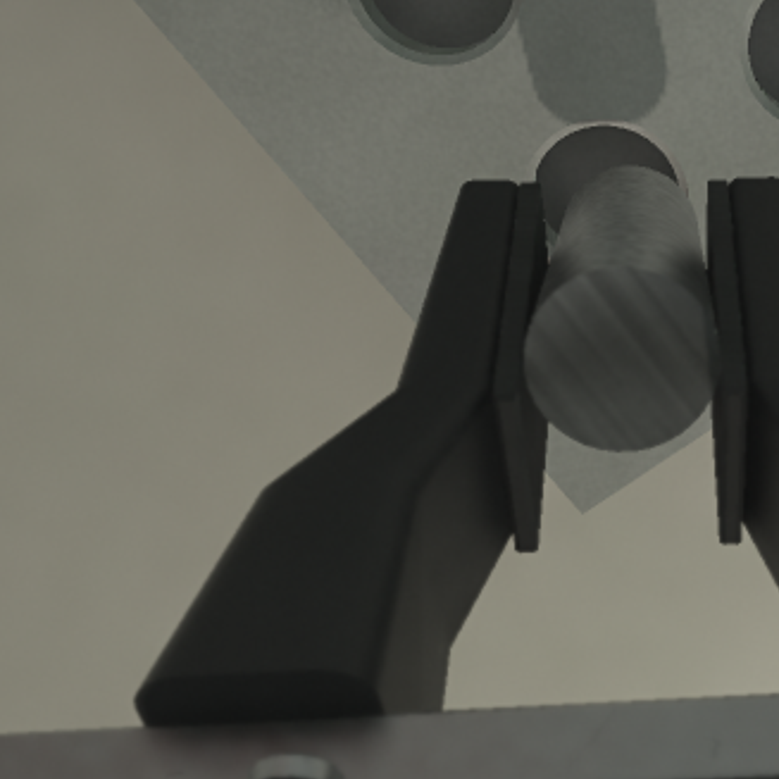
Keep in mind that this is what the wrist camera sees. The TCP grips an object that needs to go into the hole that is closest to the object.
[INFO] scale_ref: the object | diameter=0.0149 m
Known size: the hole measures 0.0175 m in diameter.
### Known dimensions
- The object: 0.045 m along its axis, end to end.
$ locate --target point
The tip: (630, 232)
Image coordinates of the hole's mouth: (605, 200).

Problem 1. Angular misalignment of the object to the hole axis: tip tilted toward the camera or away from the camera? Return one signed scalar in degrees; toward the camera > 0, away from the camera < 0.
-3.9

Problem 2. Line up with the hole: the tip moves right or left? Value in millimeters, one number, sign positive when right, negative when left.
-3.2

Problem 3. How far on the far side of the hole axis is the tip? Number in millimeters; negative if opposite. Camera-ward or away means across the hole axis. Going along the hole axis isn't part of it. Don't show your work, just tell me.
0.7

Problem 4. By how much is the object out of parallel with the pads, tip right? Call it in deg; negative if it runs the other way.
-0.4
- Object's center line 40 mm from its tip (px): (624, 342)
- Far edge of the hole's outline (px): (599, 270)
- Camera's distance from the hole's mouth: 14.8 cm
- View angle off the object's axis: 12.7 degrees
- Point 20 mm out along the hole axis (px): (598, 251)
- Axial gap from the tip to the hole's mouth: 9.6 mm
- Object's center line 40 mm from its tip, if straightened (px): (622, 374)
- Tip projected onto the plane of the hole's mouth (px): (632, 209)
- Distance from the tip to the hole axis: 3.2 mm
